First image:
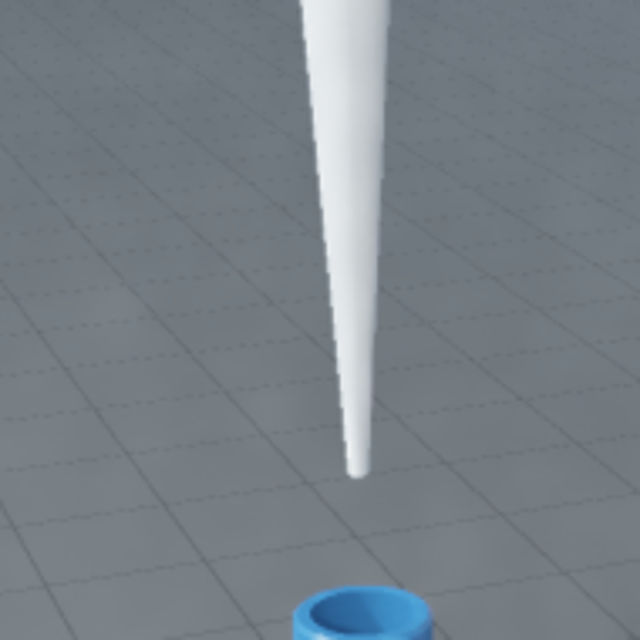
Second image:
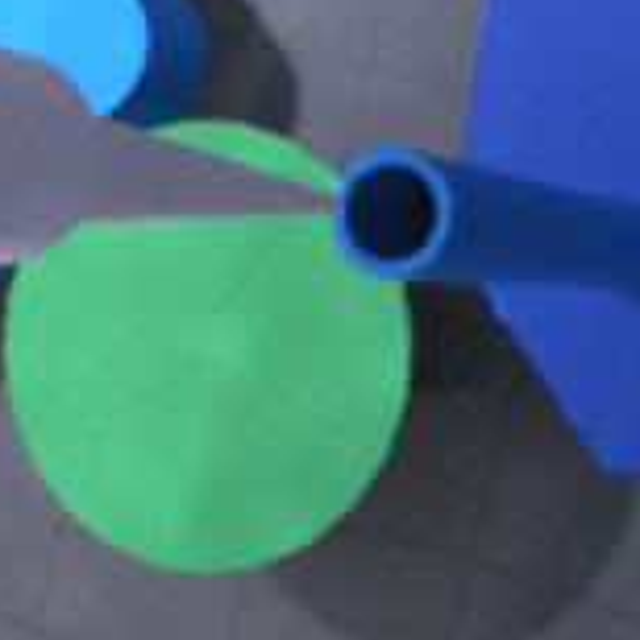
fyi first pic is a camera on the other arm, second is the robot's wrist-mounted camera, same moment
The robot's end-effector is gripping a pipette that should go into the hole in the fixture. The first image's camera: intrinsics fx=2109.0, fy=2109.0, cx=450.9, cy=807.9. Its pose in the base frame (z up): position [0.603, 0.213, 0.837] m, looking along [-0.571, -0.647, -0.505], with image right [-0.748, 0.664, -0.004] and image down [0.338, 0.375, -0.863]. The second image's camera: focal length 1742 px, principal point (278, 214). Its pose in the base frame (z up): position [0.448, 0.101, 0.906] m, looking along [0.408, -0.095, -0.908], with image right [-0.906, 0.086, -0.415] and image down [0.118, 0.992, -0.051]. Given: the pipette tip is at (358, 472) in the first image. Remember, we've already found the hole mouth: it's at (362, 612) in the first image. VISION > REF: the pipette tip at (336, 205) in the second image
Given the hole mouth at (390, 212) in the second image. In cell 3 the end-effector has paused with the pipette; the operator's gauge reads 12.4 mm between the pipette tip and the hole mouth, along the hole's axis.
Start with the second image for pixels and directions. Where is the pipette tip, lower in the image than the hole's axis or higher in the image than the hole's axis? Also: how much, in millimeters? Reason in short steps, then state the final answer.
Tip at (336, 205), hole at (390, 212)
Gap along the axis ≈ 12.4 mm
Pushed straight in, it lands at (390, 212)
Its miss has a component of 0.0 px toward the top of the picture
Scale that way ≈ 11.24 px/mm
Offset = 0.0 / 11.24 = 0.0 mm
Answer: 0.0 mm
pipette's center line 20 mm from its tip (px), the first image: (351, 225)
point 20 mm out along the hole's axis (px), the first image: (356, 382)
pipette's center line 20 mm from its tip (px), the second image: (228, 189)
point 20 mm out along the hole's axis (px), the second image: (299, 199)
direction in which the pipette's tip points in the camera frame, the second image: [0.42, 0.05, 0.91]
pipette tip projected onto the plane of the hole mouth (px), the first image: (362, 612)
